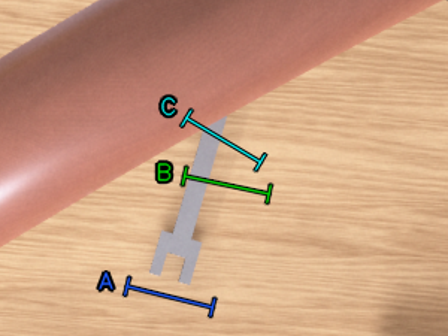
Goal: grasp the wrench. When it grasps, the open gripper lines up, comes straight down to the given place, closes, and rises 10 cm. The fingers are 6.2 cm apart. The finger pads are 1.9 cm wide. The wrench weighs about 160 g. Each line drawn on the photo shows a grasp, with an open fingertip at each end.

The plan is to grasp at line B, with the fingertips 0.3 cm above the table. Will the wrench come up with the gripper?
Yes
